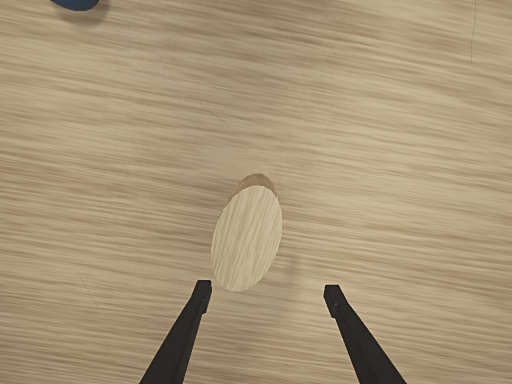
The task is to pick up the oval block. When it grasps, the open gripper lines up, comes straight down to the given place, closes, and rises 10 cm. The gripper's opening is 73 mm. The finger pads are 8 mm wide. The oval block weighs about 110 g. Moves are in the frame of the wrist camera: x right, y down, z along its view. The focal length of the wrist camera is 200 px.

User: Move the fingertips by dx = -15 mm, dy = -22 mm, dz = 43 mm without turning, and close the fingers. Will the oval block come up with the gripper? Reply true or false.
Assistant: true

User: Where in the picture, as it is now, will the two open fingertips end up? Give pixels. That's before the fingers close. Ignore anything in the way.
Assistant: (205, 237) and (289, 240)
